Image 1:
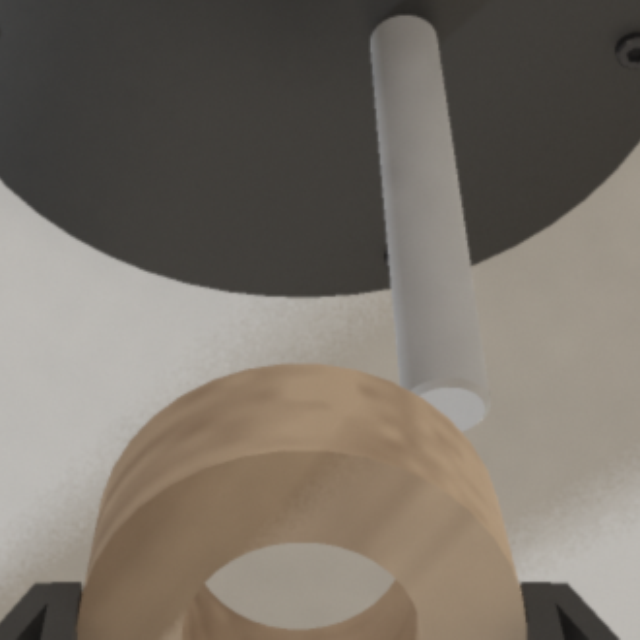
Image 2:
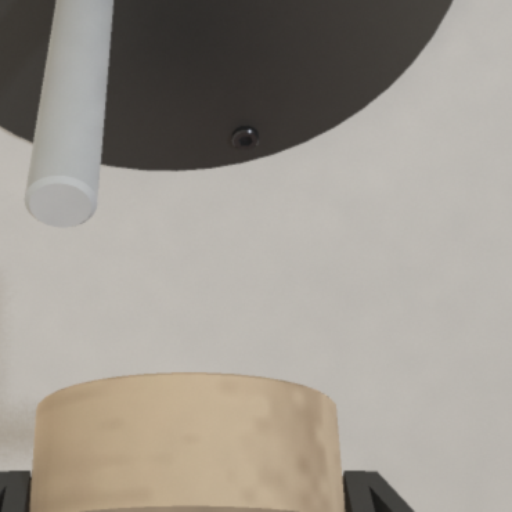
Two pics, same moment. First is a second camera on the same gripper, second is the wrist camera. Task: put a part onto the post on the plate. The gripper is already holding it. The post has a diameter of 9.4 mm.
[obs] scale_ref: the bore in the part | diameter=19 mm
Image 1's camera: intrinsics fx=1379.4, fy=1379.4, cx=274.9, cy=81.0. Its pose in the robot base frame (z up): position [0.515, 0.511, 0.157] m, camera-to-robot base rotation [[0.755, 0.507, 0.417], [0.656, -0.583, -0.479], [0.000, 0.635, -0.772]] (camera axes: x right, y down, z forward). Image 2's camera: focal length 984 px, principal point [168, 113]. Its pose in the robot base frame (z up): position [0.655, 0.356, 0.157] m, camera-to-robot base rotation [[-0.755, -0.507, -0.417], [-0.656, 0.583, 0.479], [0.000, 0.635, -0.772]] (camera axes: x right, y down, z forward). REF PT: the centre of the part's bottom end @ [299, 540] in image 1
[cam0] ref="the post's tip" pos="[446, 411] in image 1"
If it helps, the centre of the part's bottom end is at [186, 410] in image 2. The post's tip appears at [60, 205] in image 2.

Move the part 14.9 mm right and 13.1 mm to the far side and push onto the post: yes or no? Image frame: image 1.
No. Tilt the part's back end 21 degrees to the far side, pivoting on its leading end. Then make that move, and push it straight on.
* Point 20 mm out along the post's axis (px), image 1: [467, 585]
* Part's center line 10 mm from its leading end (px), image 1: [301, 618]
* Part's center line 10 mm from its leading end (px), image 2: [187, 500]
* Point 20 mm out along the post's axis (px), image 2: [45, 331]
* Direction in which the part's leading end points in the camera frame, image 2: [0.00, -0.87, 0.49]
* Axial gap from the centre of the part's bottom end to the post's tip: 22.6 mm
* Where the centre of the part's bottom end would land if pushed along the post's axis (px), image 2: [183, 267]
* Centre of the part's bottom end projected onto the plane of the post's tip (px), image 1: [296, 338]
